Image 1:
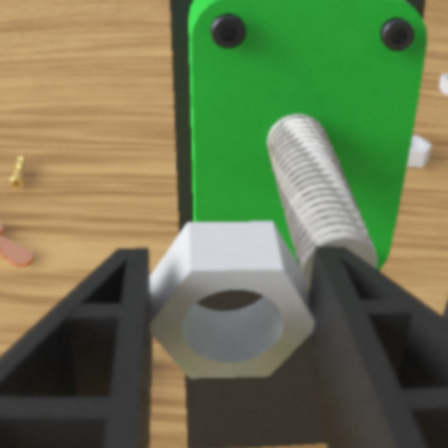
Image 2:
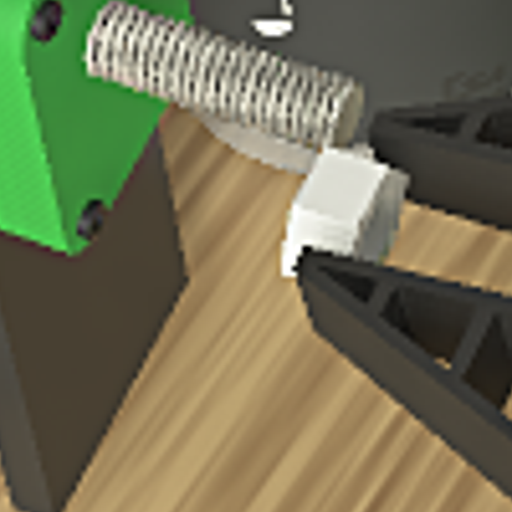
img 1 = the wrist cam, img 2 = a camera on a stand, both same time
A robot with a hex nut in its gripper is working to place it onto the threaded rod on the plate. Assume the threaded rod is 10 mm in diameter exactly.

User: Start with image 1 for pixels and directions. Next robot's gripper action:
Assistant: Move the hex nut 13.3 mm right and 3.9 mm away from the camera. Then guide it straight on.
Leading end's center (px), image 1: [227, 276]
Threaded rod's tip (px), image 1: [339, 268]
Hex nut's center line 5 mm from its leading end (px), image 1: [230, 305]
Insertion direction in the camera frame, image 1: [-0.02, -0.65, 0.76]
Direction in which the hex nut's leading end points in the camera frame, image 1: [-0.02, -0.65, 0.76]
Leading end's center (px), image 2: [311, 211]
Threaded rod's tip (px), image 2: [347, 120]
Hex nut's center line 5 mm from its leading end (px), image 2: [349, 224]
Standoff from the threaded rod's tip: 1.7 mm
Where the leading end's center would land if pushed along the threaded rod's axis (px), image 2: [299, 207]
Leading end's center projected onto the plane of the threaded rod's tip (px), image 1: [226, 267]
